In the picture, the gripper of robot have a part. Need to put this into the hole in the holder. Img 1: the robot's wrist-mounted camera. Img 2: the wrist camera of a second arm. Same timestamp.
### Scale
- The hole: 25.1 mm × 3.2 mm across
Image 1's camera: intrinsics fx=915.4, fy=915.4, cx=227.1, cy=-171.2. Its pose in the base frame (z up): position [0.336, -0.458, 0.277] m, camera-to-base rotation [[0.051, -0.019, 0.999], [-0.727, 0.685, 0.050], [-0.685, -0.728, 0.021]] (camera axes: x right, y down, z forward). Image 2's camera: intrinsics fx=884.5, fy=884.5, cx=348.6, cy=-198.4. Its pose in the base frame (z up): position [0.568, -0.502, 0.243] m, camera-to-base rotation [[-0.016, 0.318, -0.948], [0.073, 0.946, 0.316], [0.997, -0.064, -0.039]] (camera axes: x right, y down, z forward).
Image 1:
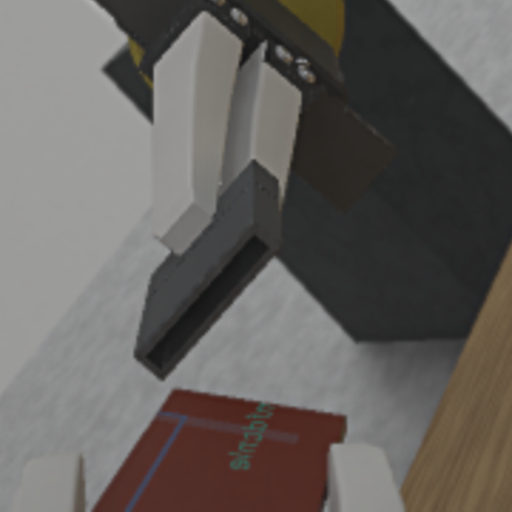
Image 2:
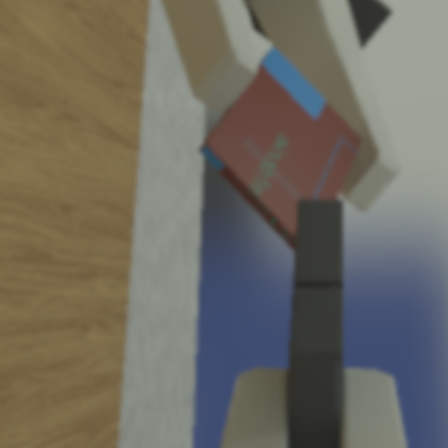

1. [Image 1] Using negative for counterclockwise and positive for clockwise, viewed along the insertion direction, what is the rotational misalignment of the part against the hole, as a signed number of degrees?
+48°
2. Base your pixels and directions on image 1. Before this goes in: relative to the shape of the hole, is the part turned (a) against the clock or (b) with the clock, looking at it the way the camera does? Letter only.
b
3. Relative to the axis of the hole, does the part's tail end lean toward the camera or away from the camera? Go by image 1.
Toward
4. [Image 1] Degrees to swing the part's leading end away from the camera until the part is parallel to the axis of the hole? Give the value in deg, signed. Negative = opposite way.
-6
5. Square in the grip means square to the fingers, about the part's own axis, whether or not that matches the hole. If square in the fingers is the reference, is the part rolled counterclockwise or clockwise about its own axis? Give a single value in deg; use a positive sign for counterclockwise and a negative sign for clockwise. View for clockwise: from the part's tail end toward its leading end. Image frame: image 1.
-1
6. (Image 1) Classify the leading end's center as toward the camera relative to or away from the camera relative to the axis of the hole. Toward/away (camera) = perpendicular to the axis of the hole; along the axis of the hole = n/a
Away
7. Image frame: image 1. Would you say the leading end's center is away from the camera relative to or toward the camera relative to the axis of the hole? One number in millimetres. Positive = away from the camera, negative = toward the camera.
+6.3
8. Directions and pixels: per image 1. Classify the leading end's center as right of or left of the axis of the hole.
Right
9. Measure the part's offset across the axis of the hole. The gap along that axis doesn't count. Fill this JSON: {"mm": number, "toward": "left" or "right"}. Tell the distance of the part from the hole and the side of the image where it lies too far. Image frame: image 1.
{"mm": 7.8, "toward": "right"}
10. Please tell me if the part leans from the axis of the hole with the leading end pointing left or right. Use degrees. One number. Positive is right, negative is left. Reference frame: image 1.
+15
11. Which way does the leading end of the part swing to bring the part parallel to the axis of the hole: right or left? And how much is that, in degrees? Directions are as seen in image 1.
15 degrees left
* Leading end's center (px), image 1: (257, 408)
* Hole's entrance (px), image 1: (207, 302)
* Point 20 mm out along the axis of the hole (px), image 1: (198, 389)
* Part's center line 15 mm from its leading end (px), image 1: (225, 475)
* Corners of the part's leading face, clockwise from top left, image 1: (174, 386), (346, 414), (346, 431), (173, 402)
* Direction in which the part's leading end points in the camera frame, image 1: [0.29, 0.07, 0.95]
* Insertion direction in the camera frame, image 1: [0.03, -0.04, 1.00]
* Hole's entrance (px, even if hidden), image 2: (318, 277)
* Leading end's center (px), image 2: (255, 204)
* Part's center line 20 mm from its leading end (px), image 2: (295, 130)
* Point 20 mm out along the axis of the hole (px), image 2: (321, 175)
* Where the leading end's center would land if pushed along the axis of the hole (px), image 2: (246, 277)
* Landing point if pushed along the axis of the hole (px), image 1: (257, 347)
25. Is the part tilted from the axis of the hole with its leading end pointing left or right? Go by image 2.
Left
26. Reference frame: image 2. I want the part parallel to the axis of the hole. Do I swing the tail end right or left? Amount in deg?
16 degrees left
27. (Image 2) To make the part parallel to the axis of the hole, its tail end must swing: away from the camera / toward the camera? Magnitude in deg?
4 degrees toward
